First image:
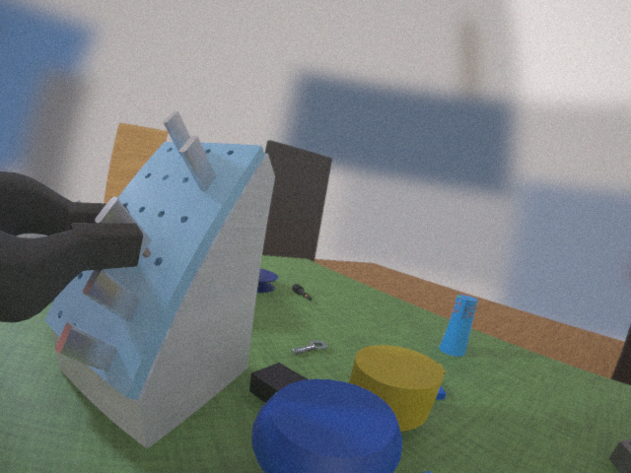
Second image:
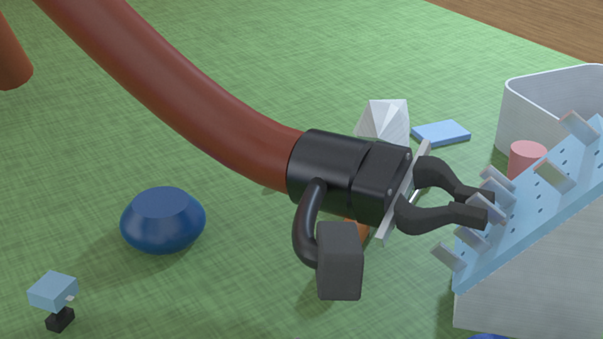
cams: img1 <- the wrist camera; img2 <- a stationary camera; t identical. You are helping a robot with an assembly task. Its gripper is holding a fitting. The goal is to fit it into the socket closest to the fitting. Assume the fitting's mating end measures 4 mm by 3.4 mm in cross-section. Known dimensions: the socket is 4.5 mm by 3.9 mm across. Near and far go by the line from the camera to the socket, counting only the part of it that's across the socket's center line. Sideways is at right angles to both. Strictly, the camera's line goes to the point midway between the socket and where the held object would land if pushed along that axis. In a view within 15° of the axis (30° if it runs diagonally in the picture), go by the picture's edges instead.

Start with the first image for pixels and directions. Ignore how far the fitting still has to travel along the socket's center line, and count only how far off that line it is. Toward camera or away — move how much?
1 mm toward the camera.

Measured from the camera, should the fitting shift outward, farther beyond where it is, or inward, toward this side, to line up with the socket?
Inward

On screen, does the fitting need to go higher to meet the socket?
Yes

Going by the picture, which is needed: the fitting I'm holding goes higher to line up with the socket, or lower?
higher
